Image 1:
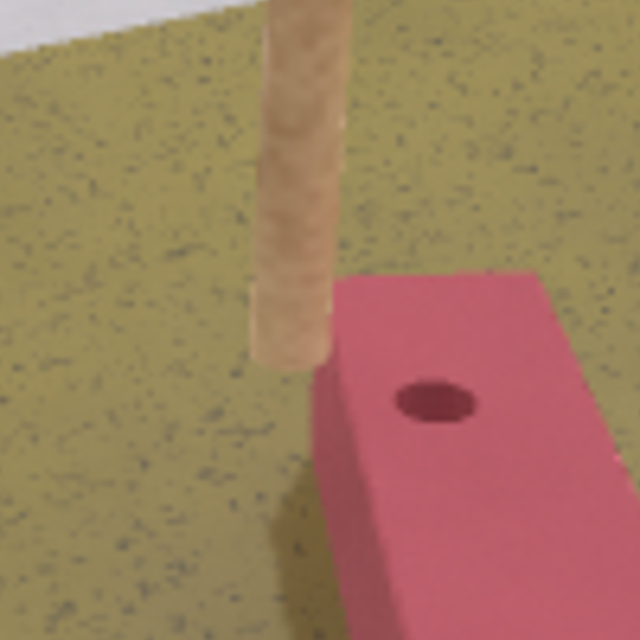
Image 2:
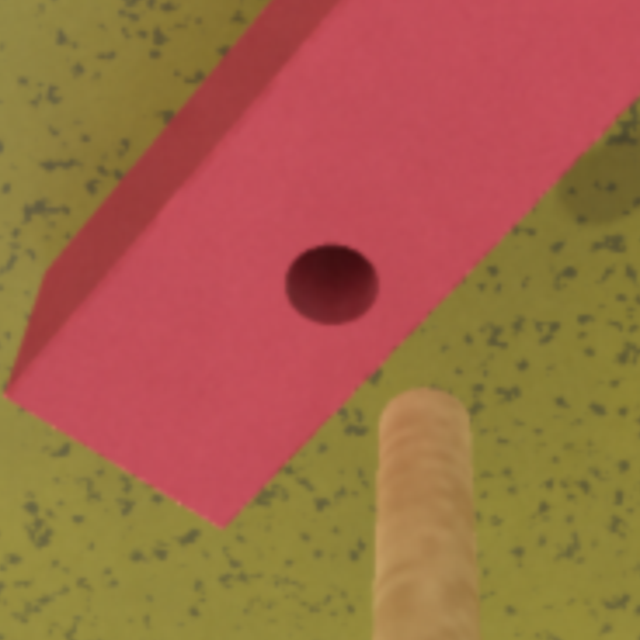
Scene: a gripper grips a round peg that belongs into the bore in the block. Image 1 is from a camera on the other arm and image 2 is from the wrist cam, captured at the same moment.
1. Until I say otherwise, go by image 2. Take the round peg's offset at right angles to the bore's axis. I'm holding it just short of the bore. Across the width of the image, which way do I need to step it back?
To the left.
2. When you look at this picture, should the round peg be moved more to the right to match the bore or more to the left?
left
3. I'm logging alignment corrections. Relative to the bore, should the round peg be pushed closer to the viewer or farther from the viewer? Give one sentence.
It should be pushed closer to the viewer.
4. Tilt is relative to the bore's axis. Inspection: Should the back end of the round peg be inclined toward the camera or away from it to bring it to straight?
The back end should be inclined 2° away from the camera.
